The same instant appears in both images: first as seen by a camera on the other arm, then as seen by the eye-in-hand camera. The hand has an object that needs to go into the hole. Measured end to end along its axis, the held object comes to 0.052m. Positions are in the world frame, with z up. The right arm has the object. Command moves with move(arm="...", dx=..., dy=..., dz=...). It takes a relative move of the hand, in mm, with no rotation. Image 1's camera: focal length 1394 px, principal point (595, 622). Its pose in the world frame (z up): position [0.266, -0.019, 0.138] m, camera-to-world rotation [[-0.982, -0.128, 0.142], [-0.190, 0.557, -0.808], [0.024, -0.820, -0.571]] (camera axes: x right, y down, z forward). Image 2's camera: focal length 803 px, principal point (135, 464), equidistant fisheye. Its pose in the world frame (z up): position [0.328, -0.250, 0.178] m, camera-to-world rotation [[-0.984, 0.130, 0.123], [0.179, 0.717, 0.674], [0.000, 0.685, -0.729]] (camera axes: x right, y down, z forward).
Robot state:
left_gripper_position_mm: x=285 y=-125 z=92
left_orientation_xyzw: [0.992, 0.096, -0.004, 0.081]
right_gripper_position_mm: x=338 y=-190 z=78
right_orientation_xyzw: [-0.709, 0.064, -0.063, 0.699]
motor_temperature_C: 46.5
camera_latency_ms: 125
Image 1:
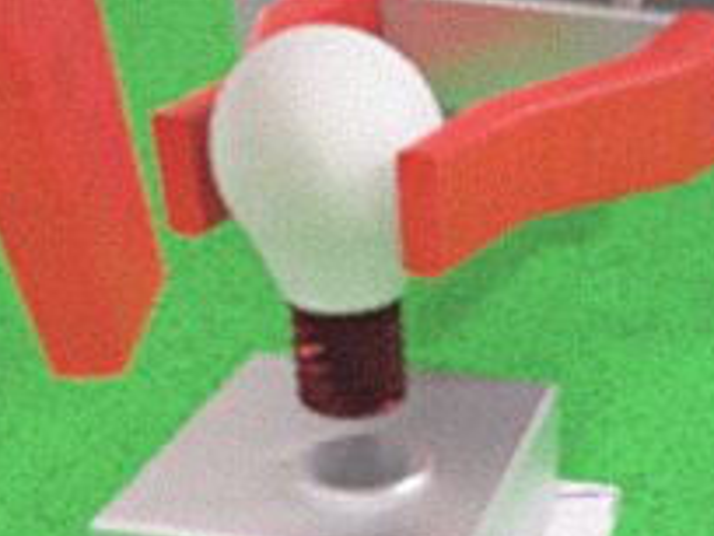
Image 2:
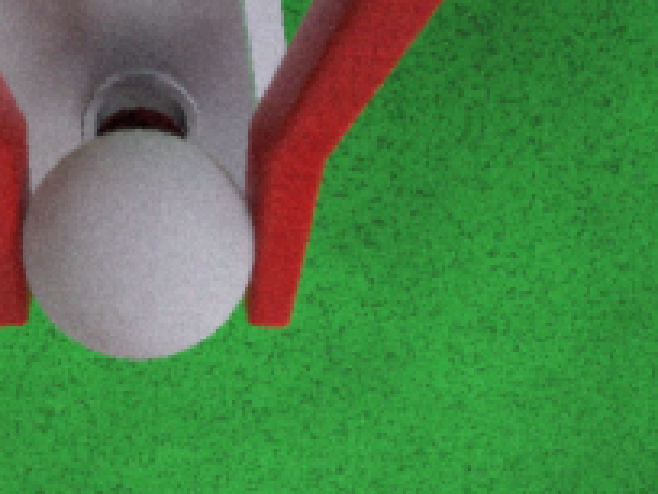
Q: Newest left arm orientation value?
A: [0.992, 0.096, -0.004, 0.081]
